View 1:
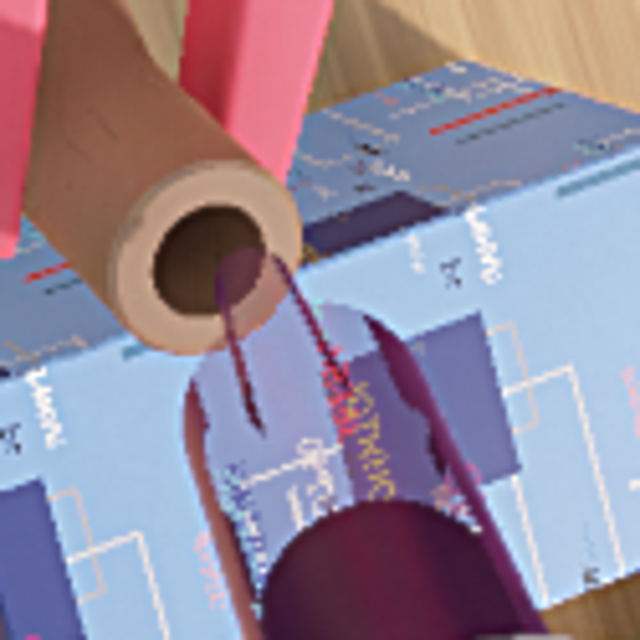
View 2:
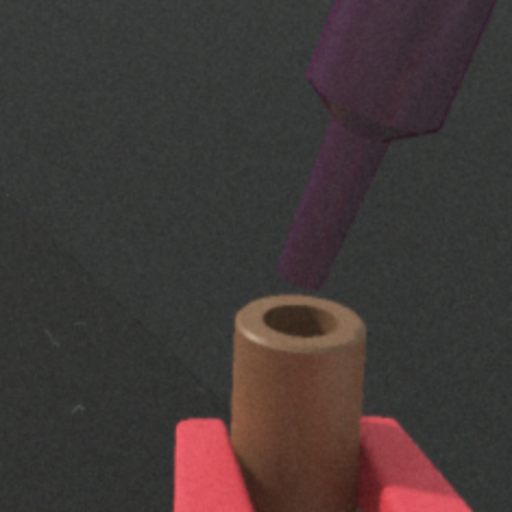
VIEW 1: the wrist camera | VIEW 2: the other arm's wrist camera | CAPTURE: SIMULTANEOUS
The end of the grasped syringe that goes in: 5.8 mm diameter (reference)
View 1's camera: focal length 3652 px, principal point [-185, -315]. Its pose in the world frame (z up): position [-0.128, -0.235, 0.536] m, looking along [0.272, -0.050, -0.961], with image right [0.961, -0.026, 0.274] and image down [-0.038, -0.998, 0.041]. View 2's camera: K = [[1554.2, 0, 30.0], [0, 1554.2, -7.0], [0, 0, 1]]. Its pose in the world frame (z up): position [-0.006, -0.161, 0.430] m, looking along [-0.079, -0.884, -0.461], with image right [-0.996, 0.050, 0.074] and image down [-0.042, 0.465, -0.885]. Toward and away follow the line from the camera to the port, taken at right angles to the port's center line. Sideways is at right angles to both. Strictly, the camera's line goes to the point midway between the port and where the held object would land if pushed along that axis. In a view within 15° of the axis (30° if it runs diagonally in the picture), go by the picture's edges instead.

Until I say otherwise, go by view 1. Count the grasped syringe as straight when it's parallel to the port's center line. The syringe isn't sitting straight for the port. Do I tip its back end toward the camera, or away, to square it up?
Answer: Away
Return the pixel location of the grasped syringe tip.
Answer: [252, 285]
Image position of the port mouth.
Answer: [209, 261]
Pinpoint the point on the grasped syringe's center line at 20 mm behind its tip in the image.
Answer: [306, 422]
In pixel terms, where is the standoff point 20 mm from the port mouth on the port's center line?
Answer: [361, 416]
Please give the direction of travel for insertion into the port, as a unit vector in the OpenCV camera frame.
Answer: [-0.32, -0.29, 0.90]
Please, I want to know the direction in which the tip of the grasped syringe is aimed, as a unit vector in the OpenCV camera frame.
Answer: [-0.03, -0.21, 0.98]
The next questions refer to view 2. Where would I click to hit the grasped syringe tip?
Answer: [299, 277]
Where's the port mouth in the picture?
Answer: [300, 320]
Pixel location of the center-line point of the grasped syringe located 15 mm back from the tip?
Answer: [355, 143]
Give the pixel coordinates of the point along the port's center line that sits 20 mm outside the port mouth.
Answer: [309, 129]
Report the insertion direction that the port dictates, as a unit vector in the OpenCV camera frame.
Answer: [0.00, 0.97, 0.23]
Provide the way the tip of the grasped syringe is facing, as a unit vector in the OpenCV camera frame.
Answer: [-0.31, 0.91, 0.28]
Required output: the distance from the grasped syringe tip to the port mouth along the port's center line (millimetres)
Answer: 5 mm
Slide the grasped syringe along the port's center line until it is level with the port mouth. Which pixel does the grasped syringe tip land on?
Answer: [297, 323]
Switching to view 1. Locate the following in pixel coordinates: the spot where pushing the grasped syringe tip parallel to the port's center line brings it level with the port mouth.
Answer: [217, 249]
